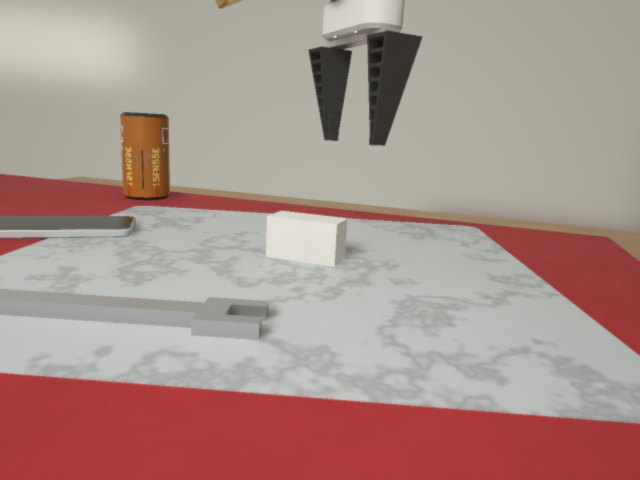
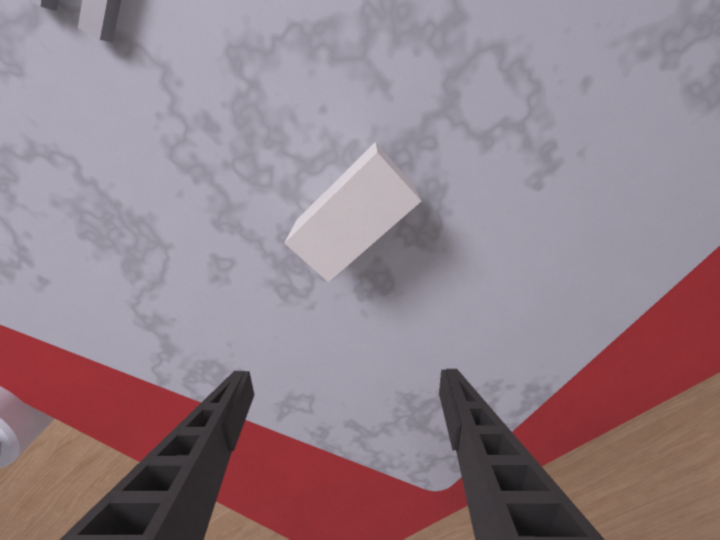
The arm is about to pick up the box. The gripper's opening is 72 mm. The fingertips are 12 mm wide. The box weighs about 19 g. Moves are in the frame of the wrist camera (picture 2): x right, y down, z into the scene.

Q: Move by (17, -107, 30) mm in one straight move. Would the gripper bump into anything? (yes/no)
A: no

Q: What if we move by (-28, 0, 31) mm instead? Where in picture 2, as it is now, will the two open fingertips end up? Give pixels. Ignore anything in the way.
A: (213, 362) and (365, 360)

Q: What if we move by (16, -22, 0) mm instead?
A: (295, 326) and (482, 324)

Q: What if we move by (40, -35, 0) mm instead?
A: (355, 292) and (543, 289)

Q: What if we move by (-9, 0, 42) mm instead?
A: (259, 356) and (402, 355)
